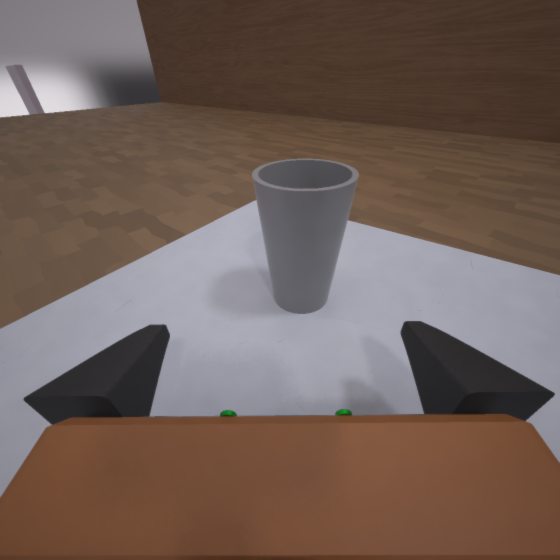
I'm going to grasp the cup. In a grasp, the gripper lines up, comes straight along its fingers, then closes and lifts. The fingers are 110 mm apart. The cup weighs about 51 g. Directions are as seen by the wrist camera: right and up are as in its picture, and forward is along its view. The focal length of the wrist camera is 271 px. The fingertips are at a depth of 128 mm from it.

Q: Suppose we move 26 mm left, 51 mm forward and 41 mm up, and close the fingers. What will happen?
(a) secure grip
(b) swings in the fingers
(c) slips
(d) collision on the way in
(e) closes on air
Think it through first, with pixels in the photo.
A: Open fingertips: (160, 253) and (327, 251)
Their height above the table: 48 mm
Way in: a finger hits the cup at (329, 254).
Answer: d
